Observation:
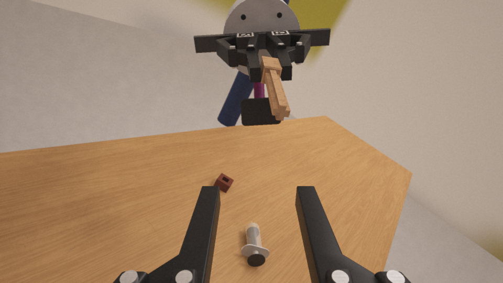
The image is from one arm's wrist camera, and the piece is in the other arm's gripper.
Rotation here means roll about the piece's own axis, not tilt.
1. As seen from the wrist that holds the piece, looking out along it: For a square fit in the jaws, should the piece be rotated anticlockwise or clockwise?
Clockwise
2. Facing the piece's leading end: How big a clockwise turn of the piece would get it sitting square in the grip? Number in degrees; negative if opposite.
-12
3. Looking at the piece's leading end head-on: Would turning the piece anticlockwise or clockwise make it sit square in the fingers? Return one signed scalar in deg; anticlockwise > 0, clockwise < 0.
12
